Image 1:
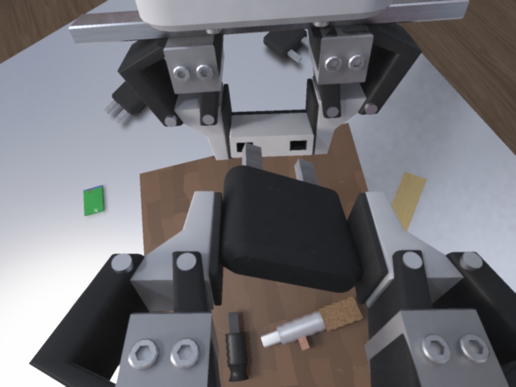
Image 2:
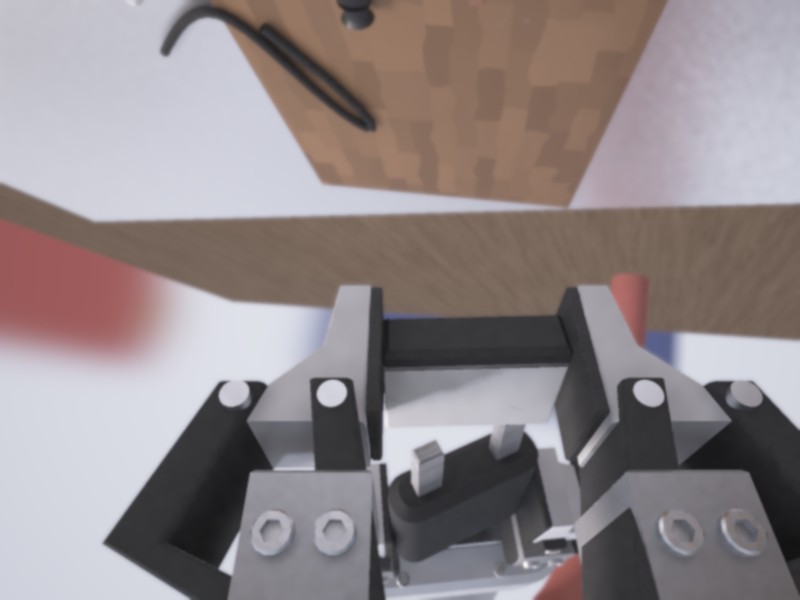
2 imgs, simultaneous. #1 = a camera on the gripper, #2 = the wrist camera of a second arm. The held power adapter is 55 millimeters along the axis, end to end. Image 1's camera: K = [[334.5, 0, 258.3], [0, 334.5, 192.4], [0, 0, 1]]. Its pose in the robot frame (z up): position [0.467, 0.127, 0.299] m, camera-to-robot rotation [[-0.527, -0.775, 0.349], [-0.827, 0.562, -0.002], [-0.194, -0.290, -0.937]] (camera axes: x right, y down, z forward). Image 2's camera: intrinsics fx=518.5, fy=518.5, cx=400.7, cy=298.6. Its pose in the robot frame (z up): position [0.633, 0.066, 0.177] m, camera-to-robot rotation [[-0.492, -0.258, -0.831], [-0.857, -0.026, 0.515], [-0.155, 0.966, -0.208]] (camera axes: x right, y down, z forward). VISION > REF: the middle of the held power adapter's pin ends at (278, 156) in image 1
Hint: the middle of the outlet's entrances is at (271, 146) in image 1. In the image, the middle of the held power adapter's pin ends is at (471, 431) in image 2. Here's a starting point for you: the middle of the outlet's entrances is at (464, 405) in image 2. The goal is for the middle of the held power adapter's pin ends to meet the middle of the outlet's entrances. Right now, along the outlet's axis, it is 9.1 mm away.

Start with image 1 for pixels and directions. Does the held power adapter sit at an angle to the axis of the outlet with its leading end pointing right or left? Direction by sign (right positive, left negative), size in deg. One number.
-1
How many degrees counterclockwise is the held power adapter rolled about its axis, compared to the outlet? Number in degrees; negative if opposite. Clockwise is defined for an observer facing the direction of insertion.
-23
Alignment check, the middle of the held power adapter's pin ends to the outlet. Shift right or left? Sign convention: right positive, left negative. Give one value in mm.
-2.1
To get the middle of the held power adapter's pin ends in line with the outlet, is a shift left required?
yes
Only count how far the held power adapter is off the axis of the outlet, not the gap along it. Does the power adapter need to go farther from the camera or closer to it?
Farther from the camera, by 0.9 mm.
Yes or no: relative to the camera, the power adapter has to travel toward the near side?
No
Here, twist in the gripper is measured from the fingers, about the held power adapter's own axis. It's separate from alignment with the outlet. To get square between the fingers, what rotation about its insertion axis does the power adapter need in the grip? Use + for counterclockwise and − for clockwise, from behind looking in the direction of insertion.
19°
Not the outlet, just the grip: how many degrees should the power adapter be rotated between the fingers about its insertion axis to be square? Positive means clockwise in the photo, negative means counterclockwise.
-19°
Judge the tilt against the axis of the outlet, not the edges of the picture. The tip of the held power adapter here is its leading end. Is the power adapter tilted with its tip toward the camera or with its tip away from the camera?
It's tilted 2° with its tip toward the camera.
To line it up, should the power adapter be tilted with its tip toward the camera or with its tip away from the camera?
Tilt it 2° with its tip away from the camera.
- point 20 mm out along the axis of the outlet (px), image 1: (274, 175)
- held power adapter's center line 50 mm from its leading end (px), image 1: (293, 261)
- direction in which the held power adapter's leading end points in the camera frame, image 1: [-0.04, -0.67, 0.75]
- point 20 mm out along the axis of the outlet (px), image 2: (458, 451)
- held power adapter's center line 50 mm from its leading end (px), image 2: (458, 513)
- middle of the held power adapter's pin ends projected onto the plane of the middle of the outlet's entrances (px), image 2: (475, 409)
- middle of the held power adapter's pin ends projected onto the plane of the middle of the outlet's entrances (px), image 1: (276, 144)
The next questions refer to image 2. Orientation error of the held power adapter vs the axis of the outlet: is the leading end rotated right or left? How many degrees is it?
left, 1°
